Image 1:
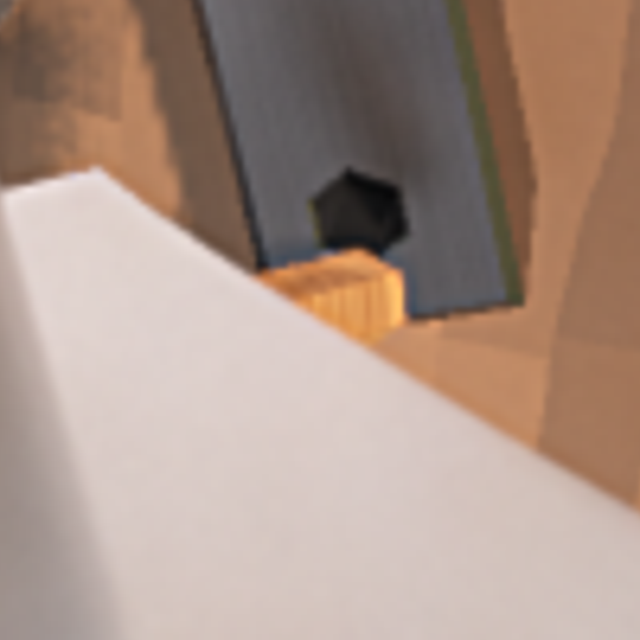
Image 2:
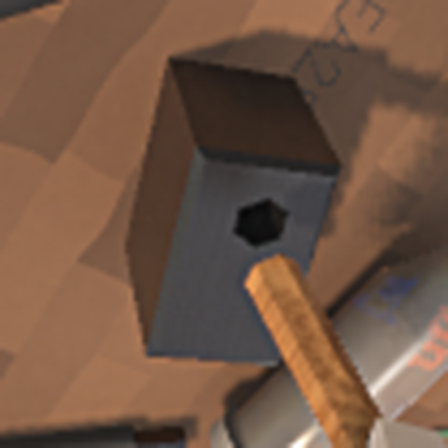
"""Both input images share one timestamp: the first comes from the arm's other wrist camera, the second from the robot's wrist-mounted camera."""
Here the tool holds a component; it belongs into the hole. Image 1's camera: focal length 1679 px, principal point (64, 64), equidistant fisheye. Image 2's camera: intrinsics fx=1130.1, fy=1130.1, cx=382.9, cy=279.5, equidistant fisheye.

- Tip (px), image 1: (365, 299)
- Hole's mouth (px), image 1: (359, 219)
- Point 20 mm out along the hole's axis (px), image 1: (330, 296)
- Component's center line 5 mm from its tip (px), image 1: (337, 307)
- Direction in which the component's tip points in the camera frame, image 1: [0.63, -0.02, 0.78]
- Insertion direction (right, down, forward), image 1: [0.29, -0.26, 0.92]
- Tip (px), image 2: (270, 271)
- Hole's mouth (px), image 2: (261, 225)
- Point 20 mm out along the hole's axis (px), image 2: (286, 288)
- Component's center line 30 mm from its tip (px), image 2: (354, 424)
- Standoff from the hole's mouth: 17.9 mm
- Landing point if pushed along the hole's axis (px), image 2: (249, 215)
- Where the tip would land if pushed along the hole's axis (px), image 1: (387, 229)

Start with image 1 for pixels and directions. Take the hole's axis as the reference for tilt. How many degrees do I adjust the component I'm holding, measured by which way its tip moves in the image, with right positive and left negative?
-25°

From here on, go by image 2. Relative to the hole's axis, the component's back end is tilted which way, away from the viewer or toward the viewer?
Away

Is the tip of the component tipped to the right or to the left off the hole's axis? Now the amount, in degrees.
Left, 7°

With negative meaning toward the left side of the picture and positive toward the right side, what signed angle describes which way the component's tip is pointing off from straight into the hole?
-7°
